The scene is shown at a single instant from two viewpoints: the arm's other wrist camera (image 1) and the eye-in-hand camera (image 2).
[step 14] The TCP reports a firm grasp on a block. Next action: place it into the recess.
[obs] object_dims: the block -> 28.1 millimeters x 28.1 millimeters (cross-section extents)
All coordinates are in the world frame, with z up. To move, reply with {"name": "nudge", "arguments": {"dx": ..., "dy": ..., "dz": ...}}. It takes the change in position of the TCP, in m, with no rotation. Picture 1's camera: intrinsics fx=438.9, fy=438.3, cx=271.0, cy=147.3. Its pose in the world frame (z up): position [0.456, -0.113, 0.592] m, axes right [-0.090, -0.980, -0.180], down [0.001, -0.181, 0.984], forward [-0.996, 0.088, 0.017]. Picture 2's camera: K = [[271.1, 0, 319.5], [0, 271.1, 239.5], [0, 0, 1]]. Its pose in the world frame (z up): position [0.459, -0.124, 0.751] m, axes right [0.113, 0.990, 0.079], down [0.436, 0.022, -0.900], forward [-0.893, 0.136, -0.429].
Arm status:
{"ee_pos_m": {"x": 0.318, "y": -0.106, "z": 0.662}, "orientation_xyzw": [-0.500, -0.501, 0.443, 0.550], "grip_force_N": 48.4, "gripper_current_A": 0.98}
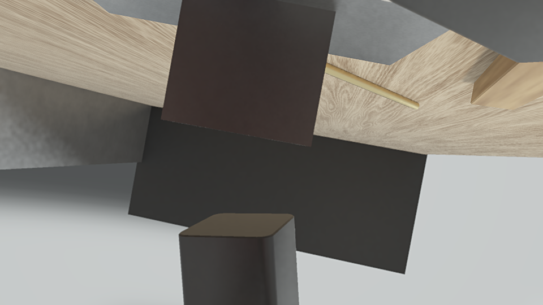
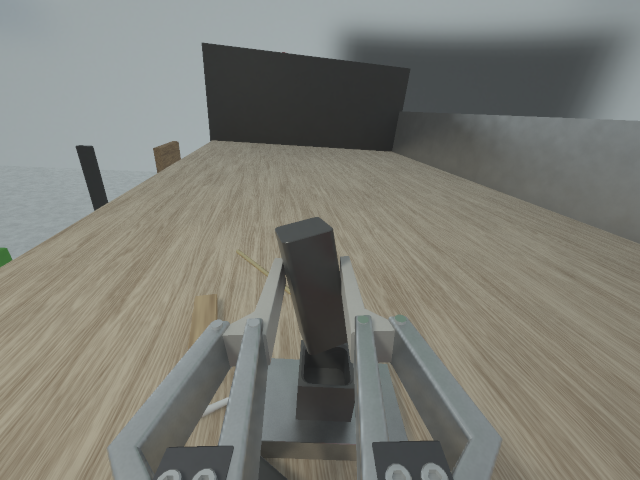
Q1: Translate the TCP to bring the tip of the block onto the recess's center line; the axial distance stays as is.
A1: {"name": "nudge", "arguments": {"dx": 0.000, "dy": 0.005, "dz": 0.000}}

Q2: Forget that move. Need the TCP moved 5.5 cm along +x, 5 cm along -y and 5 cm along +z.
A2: {"name": "nudge", "arguments": {"dx": 0.055, "dy": -0.050, "dz": 0.050}}

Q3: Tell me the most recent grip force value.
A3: 48.4 N
